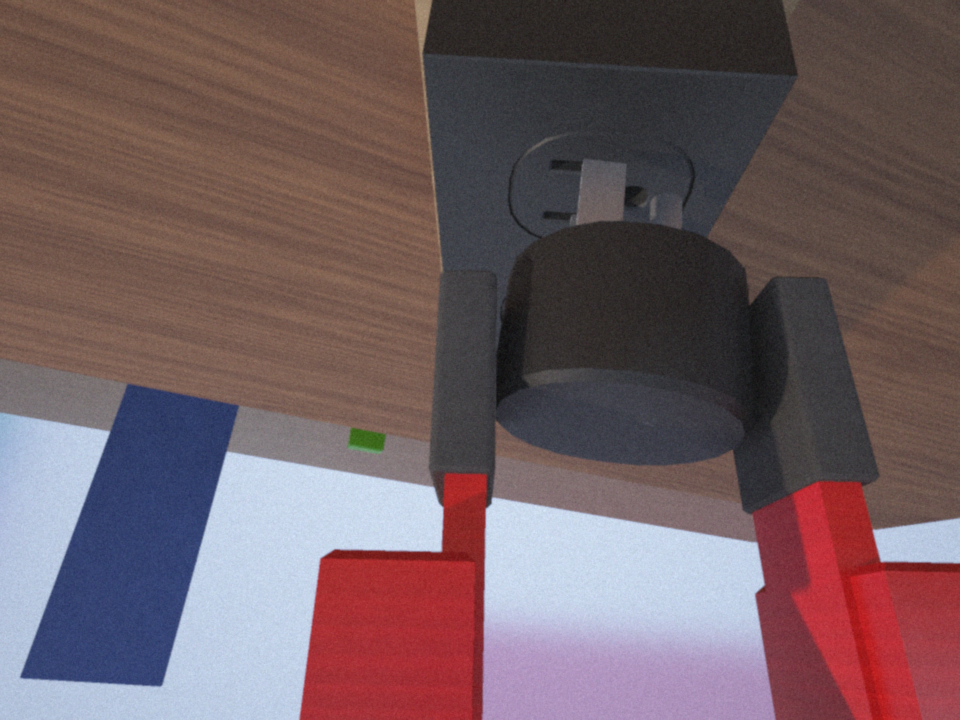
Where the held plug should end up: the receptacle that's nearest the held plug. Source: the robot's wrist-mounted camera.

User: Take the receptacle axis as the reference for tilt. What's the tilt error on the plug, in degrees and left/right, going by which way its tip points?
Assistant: 4° right

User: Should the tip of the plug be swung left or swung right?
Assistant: It should be swung left.

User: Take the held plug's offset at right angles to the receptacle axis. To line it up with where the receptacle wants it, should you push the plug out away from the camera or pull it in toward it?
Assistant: Push out

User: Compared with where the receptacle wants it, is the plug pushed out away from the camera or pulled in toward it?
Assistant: Pulled in

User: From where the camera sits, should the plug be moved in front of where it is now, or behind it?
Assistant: behind

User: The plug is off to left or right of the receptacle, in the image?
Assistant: Right

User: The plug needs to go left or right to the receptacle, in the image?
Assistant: Left
